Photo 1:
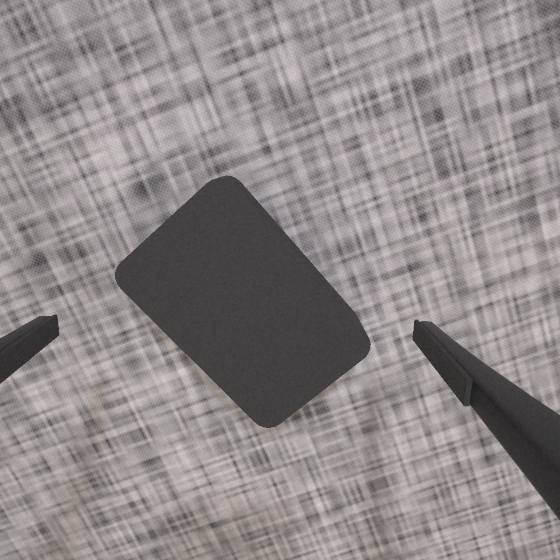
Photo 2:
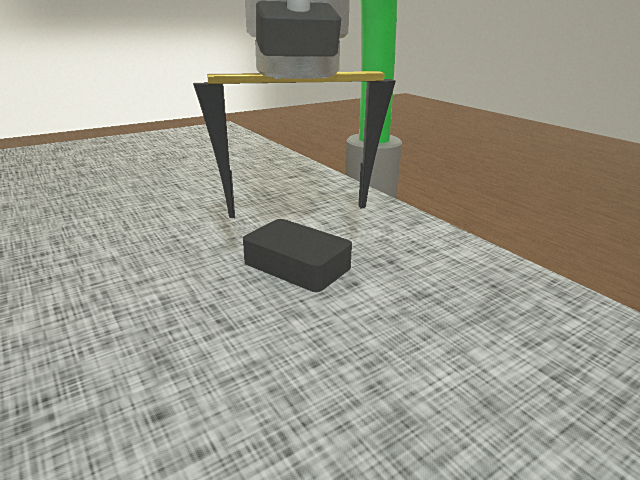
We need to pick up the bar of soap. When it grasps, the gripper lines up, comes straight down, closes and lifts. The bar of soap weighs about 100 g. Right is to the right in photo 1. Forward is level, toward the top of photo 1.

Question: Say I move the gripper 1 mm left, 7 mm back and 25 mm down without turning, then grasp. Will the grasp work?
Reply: No
